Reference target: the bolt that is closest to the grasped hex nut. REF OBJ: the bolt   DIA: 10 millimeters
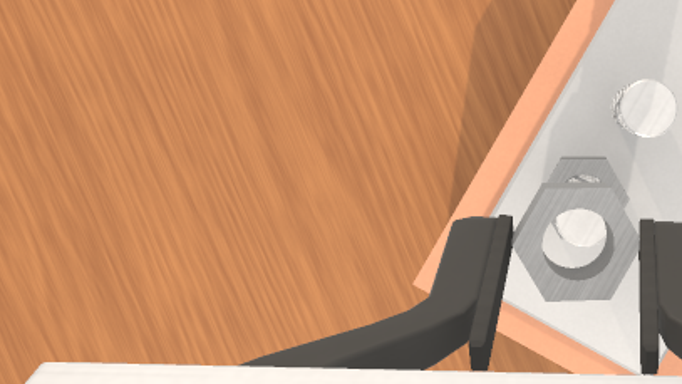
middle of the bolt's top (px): x=584, y=218
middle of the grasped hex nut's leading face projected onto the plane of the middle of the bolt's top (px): x=573, y=222
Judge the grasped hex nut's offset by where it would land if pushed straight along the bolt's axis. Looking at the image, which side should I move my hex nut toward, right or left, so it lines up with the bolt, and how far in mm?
Right, 1.8 mm
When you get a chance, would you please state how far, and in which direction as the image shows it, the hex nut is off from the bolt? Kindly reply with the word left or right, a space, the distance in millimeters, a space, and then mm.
left 1.8 mm
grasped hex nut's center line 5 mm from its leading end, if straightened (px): x=572, y=240
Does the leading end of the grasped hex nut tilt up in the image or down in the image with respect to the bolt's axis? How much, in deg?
0°
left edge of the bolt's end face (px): x=555, y=218
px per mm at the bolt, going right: 6.0
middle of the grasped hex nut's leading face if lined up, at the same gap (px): x=585, y=229
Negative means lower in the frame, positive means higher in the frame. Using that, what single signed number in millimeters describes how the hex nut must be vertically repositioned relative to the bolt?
+0.7 mm
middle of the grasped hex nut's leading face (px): x=573, y=234
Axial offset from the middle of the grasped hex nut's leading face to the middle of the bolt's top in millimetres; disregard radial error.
Hard to tell when looking along the axis: probably 6 to 21 mm. A look from the side would settle it.
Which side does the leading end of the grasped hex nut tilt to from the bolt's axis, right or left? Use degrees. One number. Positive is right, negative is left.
-6
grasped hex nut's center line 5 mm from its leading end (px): x=576, y=240
